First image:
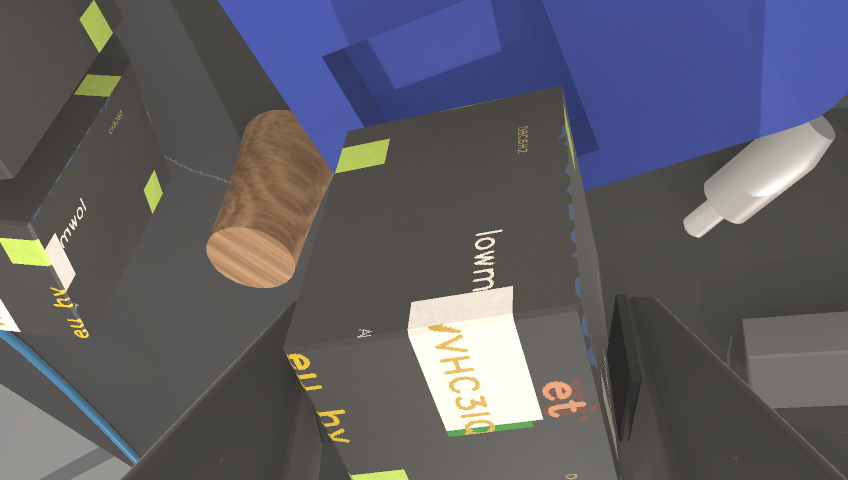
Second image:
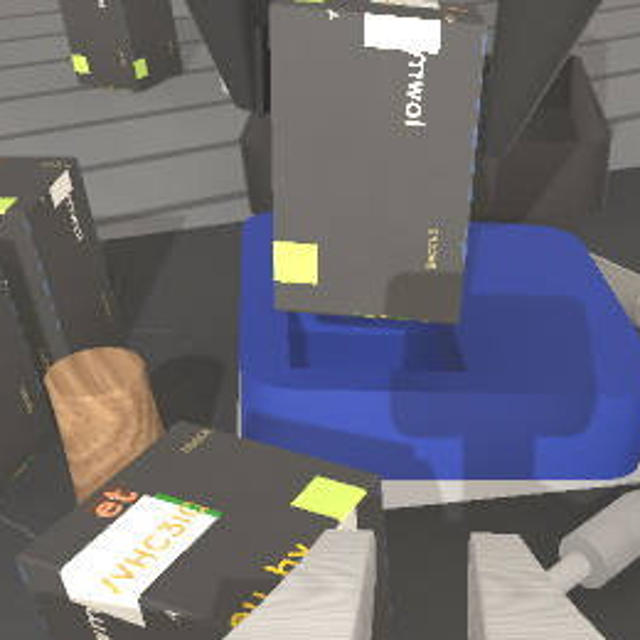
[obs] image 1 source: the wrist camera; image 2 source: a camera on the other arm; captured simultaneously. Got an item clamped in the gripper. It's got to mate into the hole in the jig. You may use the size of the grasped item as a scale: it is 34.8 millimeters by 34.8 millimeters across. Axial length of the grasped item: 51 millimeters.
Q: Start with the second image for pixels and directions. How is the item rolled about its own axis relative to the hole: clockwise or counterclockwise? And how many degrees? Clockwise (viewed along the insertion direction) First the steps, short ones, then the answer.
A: Across its leading end, its midline runs from (288, 283) to (453, 295)
Matched to the hole, that would run from (287, 286) to (452, 292)
So it's rolled about 8° clockwise
Answer: clockwise, 8°

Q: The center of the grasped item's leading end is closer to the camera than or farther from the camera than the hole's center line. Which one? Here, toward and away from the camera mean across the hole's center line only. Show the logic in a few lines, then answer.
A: The second image: leading end at (371, 289), hole at (372, 327)
The first image: leading end at (478, 195), hole at (466, 104)
Let g be the gap along the axis, d the offset away from the second image's camera, and s the offset to the right in the second image
s ≈ -0.7 mm
In the second image it looks 7.5 mm out along the axis: 0.89 g + 0.46 d = 7.5
In the first image it looks 15.2 mm out along the axis: 0.58 g - 0.79 d - 0.21 s = 15.2
Solving: g = 13.2 mm, d = -9.3 mm
Answer: closer

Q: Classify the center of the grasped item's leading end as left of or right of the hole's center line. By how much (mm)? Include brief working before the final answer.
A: Leading end at (371, 289), hole at (372, 327)
Gap along the axis ≈ 13.3 mm
Pushed straight in, it lands at (368, 348)
Its miss has a component of 3.1 px left
Scale that way ≈ 4.63 px/mm
Offset = 3.1 / 4.63 = 0.7 mm
Answer: left, 0.7 mm

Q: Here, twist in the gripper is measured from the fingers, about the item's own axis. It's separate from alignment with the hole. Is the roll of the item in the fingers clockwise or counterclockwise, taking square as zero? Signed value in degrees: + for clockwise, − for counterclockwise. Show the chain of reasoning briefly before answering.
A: Across its leading end, its midline runs from (288, 283) to (453, 295)
Square in the fingers, that would run from (292, 277) to (452, 301)
So it's rolled about 13° counterclockwise
Answer: -13

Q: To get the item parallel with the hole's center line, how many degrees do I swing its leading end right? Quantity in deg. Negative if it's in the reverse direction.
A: -1

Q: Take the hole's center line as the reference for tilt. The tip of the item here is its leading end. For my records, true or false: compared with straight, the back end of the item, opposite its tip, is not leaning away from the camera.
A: False

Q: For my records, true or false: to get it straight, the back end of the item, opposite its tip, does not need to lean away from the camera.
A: True
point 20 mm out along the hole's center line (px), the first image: (467, 179)
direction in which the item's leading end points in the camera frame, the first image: [0.08, -0.61, 0.79]
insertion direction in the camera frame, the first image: [0.03, -0.70, 0.72]
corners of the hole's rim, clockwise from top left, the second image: (285, 287), (442, 293), (467, 371), (290, 367)
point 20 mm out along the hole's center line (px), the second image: (378, 239)
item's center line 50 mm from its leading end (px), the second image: (382, 7)
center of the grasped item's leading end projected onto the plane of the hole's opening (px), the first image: (476, 147)

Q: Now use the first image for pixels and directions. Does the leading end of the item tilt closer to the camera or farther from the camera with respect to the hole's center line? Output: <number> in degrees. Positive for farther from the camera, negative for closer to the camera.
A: 6

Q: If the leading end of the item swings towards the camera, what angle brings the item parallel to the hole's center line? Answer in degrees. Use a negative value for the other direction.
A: 6
